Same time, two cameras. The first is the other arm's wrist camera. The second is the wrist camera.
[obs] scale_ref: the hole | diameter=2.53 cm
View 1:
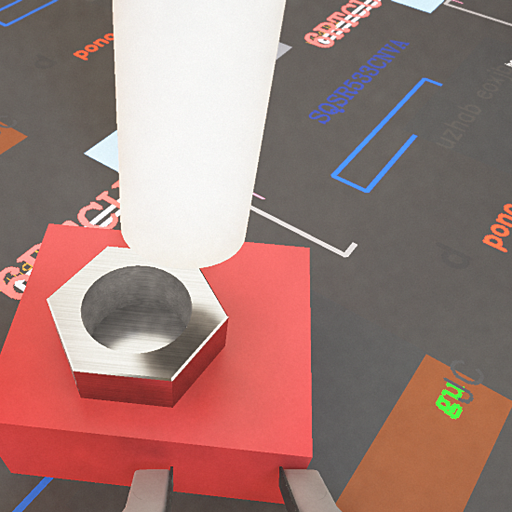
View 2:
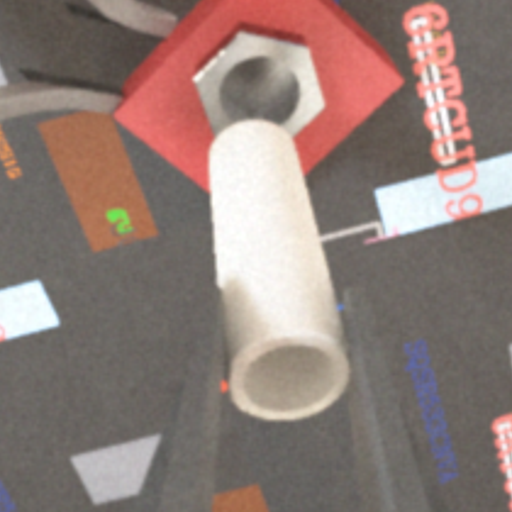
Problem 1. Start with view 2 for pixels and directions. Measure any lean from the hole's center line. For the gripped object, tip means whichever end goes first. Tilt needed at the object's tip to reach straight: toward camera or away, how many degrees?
Away, 7°

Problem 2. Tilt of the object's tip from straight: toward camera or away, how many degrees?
Toward, 7°

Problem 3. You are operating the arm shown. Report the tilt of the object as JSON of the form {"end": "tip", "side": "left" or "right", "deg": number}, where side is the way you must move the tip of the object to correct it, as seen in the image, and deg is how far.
{"end": "tip", "side": "right", "deg": 3}

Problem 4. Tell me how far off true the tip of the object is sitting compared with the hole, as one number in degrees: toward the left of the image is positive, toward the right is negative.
3°

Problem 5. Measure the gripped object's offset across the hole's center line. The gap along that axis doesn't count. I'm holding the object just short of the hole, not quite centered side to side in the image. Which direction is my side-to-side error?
Leftward.

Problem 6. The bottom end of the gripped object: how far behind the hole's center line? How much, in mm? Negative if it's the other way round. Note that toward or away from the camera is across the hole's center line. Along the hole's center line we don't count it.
+11

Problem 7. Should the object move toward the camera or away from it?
toward
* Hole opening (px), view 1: x=136, y=306
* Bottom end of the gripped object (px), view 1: x=183, y=227
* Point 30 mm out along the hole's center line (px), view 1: x=125, y=205
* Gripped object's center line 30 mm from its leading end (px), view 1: x=193, y=75
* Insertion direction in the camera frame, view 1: [-0.02, 0.57, 0.82]
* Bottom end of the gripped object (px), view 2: x=252, y=157
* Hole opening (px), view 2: x=260, y=94
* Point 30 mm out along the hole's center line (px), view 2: x=264, y=137
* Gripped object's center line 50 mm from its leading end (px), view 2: x=273, y=280
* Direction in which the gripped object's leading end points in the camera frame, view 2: [-0.11, -0.46, 0.88]
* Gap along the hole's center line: 21 mm
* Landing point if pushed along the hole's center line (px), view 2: x=250, y=126
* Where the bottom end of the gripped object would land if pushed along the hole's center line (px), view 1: x=183, y=293

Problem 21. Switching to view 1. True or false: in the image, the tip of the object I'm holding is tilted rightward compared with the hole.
False

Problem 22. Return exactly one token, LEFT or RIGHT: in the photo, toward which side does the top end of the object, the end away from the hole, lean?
RIGHT
